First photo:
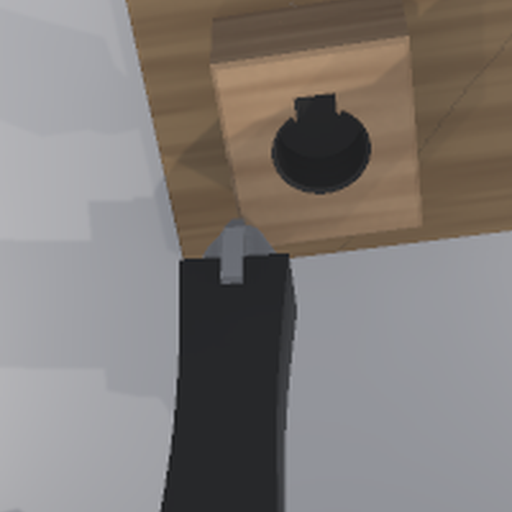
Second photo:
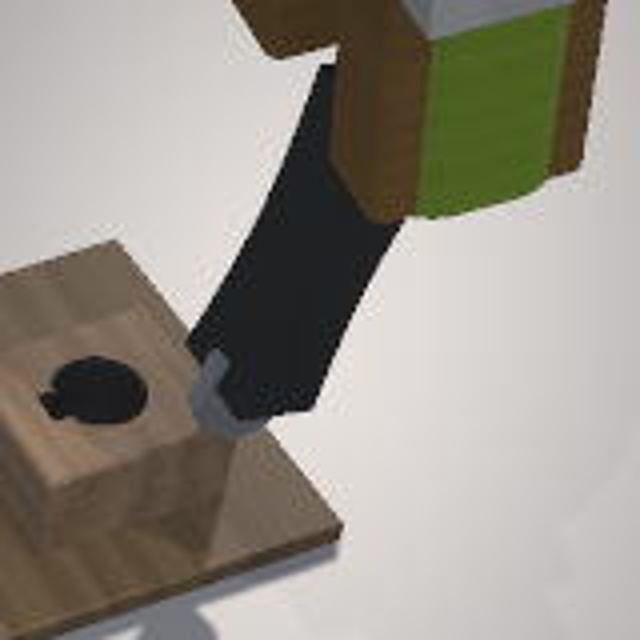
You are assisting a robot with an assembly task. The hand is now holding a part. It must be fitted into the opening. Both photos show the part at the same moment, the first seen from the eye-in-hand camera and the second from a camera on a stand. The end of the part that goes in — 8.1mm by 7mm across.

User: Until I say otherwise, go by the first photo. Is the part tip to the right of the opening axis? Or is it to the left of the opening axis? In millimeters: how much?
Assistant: 7 mm left
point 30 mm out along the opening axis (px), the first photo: (338, 372)
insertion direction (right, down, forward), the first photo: [0.02, -0.67, 0.74]
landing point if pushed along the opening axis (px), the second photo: (223, 427)
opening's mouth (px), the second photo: (99, 391)
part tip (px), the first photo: (242, 240)
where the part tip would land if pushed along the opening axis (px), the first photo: (242, 236)
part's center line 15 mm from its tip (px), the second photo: (289, 296)
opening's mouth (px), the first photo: (321, 151)
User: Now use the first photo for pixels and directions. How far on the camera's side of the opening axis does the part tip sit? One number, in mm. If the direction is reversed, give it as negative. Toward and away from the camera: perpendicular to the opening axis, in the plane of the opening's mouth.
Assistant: -9
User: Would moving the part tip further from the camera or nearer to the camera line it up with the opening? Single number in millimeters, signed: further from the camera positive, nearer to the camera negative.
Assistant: -9
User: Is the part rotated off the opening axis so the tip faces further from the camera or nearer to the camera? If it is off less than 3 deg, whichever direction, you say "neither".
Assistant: nearer
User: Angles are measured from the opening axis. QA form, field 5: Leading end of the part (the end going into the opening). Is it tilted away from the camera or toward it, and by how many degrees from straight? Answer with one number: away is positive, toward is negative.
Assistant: -12°
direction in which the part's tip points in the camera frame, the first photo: [0.05, -0.81, 0.59]
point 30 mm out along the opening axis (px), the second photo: (145, 126)
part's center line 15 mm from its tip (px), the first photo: (234, 368)
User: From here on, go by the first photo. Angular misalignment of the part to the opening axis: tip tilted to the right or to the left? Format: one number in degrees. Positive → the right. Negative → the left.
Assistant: +3
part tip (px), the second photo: (224, 422)
